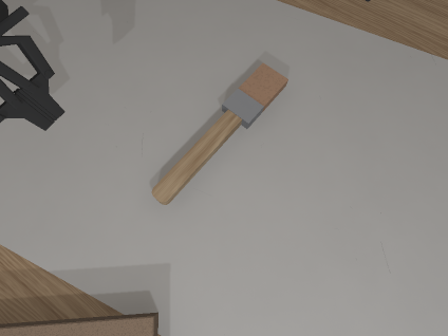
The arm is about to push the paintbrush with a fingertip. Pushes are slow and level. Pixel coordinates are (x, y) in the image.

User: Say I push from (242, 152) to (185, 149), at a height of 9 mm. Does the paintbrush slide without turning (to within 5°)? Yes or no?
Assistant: No

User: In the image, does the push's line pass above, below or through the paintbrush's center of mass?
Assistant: Below it

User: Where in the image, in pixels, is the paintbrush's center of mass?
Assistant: (230, 121)

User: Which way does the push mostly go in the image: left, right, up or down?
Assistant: left
